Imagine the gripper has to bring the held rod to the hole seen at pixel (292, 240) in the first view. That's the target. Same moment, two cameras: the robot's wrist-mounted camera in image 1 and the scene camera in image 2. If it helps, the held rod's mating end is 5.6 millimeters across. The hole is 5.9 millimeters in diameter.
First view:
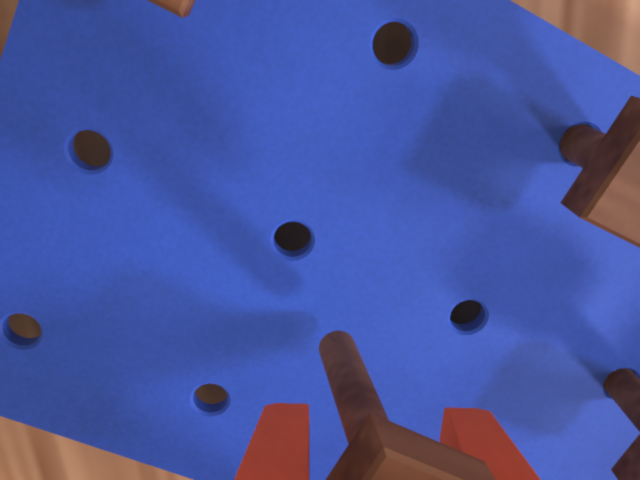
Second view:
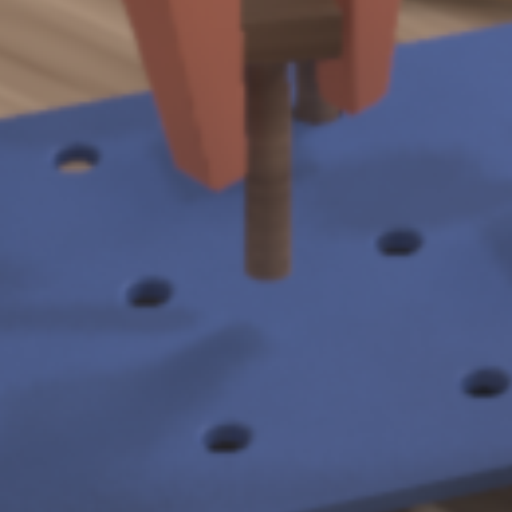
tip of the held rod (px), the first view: [336, 347]
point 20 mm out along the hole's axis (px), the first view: [296, 301]
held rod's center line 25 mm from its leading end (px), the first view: [376, 453]
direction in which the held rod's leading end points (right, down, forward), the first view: [-0.16, -0.33, 0.93]
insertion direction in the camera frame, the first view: [-0.07, -0.37, 0.92]
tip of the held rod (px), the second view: [268, 270]
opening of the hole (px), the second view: [147, 291]
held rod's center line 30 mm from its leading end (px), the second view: [266, 45]
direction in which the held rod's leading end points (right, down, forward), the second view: [-0.07, 0.85, 0.52]
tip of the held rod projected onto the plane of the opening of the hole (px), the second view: [270, 317]
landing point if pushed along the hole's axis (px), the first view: [332, 324]

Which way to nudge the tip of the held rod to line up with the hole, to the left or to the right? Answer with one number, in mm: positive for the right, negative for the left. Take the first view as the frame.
-5

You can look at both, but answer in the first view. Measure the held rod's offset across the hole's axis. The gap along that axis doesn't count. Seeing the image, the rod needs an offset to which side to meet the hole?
The left

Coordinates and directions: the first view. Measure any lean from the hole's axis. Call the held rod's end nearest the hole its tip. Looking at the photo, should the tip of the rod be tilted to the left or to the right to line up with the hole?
To the right.

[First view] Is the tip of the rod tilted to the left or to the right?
The tip is tilted to the left.

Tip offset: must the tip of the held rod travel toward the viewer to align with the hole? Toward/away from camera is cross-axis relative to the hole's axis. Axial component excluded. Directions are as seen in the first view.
yes

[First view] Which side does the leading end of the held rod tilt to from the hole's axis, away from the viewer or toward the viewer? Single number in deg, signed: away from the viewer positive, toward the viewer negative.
2

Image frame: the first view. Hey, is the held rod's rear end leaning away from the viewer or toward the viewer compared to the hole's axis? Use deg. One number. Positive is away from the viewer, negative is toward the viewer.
-2
